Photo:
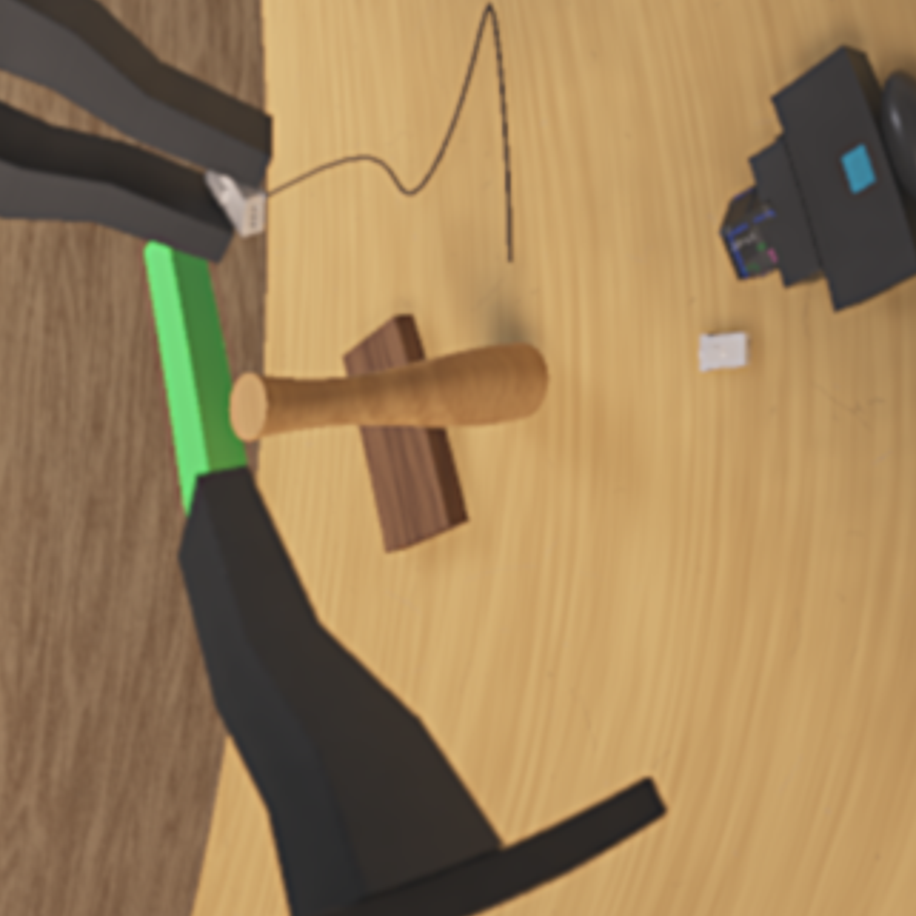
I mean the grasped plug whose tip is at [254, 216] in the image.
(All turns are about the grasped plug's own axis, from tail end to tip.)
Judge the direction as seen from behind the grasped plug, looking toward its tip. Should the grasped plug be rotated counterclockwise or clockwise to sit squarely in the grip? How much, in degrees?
26° counterclockwise
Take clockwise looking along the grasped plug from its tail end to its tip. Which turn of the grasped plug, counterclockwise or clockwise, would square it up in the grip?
Counterclockwise
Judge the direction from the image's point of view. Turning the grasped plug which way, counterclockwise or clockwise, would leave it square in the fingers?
Clockwise
